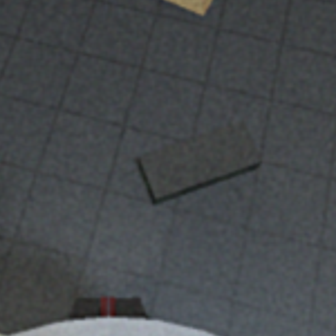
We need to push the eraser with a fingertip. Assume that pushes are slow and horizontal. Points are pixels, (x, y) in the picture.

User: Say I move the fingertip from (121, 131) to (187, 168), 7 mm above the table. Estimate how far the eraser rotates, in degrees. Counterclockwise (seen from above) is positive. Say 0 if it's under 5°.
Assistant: 37
